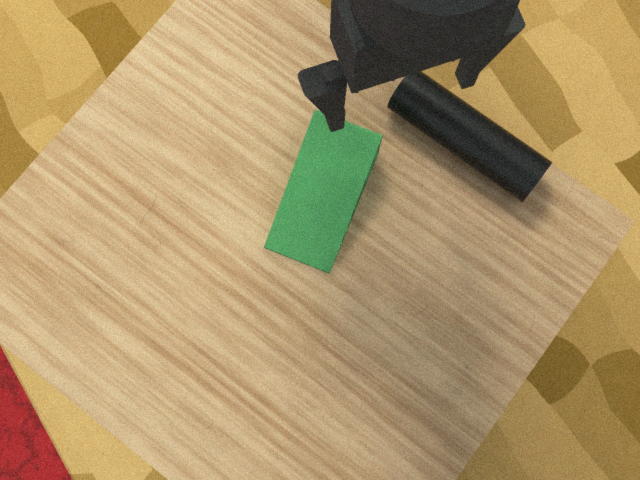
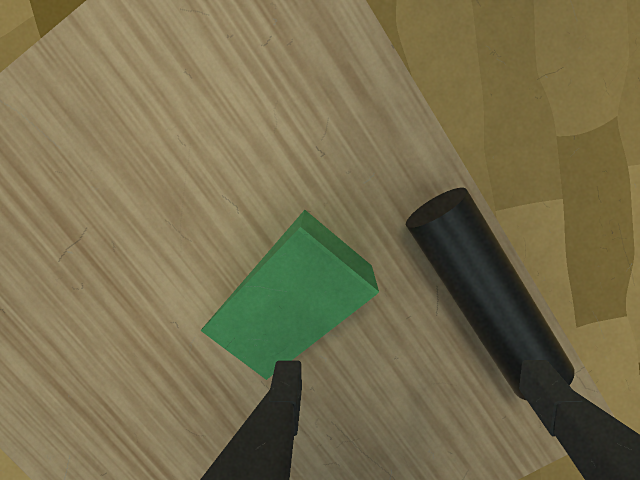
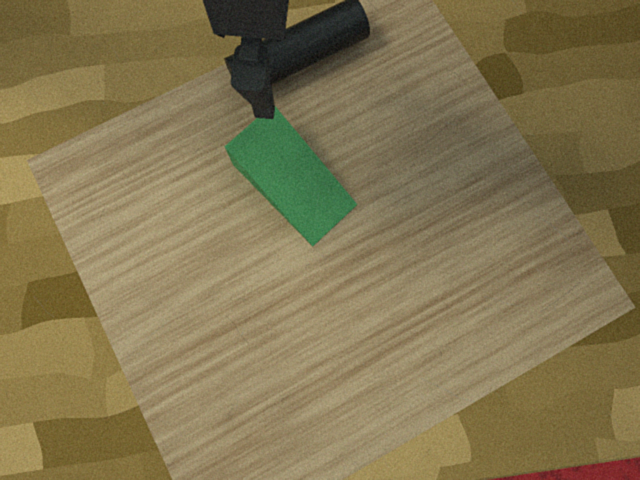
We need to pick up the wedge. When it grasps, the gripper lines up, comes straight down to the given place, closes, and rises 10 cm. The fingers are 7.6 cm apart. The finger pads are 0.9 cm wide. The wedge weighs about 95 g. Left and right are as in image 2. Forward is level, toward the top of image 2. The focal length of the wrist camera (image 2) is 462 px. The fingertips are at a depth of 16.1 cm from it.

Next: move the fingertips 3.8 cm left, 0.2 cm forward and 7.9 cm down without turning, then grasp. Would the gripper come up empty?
Yes.

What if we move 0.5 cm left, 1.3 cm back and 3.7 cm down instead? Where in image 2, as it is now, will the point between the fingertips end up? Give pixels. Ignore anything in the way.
(383, 354)

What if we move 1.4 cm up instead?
(417, 399)
